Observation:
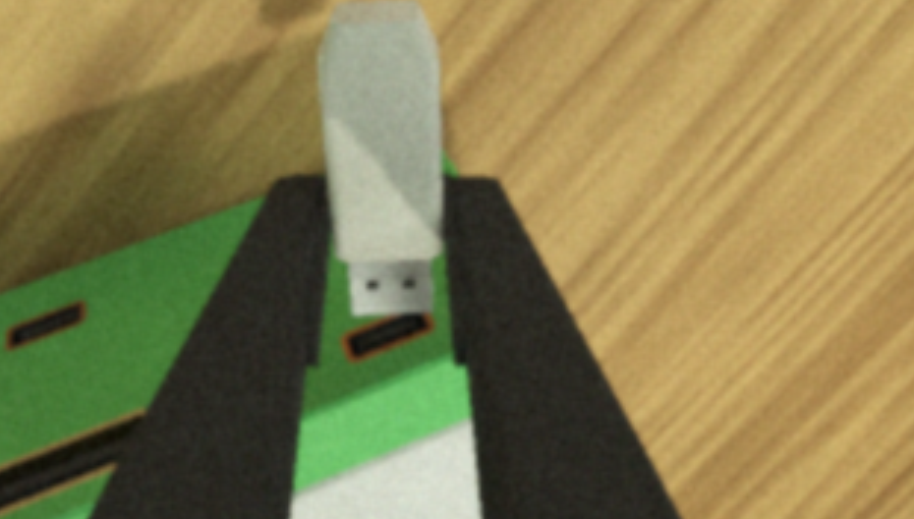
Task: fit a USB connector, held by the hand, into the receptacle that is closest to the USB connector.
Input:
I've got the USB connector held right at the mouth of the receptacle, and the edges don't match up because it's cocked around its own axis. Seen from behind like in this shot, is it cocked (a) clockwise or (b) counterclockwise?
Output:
a

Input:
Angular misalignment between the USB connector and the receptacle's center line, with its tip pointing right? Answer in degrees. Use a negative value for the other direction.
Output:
-11

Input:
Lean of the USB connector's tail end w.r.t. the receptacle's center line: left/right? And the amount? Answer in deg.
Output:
11° right

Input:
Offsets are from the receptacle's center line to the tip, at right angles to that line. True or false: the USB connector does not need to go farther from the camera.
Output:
False

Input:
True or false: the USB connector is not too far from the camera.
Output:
True

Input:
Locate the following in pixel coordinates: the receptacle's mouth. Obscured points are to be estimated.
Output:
(387, 332)

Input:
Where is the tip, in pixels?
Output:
(392, 304)

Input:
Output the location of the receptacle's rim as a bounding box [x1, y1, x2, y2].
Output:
[345, 307, 430, 359]

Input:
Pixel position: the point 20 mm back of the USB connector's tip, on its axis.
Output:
(386, 194)

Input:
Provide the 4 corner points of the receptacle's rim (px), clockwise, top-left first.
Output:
(345, 337), (420, 307), (430, 328), (353, 359)

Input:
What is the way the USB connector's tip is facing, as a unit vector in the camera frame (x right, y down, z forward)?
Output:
[0.03, 0.88, 0.47]

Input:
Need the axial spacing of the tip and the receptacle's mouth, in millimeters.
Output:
7

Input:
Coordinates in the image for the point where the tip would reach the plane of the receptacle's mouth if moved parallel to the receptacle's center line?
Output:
(403, 339)
